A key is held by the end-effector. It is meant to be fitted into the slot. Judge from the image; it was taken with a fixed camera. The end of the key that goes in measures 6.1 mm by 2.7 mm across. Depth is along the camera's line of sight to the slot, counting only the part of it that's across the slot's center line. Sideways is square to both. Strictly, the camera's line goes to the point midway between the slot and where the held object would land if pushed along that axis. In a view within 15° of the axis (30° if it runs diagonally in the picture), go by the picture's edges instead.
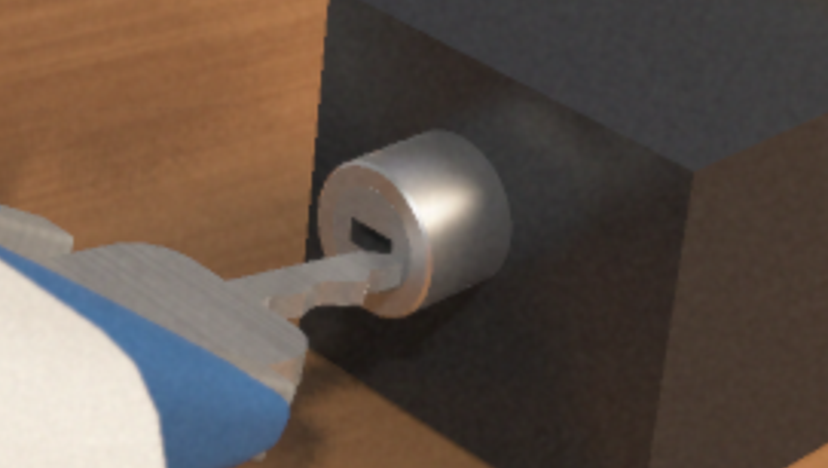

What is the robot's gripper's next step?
Swing the key's rear end 7° toward the bottom of the picture and 5° further from the camera, pivoting on its tip. Move the key 4 mm toward the top of the picture and 2 mm further from the camera. Then slide it straight in.
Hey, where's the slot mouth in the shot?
(371,240)
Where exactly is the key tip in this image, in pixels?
(395,269)
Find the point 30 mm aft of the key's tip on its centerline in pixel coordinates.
(182,320)
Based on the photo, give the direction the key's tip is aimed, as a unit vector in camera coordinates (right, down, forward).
[0.67, -0.05, 0.74]
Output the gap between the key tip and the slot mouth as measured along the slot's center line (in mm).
0 mm
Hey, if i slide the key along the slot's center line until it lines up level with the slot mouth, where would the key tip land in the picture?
(398,268)
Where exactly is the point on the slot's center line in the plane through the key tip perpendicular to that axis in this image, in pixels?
(368,241)
